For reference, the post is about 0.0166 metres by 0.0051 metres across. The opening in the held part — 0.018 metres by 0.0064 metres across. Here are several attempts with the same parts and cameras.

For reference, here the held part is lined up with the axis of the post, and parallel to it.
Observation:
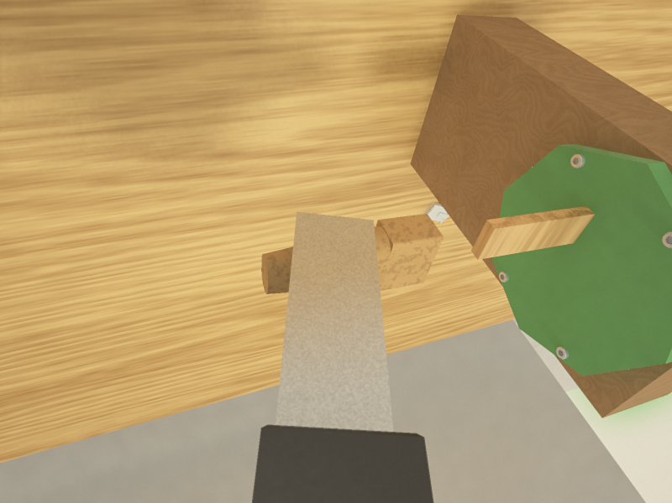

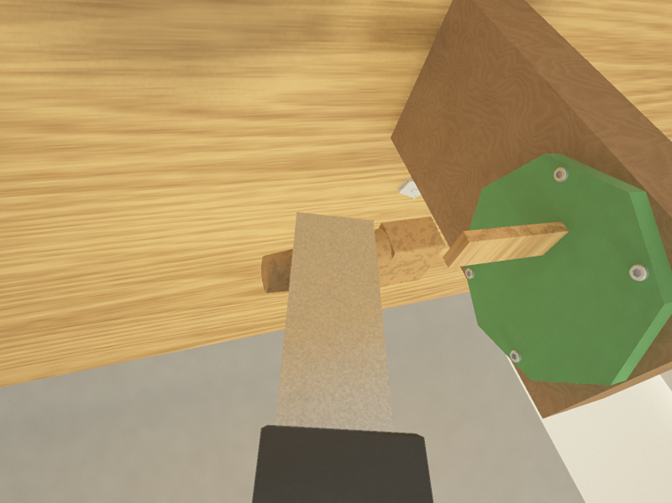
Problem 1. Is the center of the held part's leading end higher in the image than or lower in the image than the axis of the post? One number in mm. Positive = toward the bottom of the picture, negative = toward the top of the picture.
-1.5

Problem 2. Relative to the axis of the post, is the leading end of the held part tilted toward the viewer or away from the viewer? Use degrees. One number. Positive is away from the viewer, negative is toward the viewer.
-4

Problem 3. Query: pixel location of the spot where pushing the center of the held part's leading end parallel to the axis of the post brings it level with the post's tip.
[453, 246]

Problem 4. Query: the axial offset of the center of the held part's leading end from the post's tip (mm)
12.6
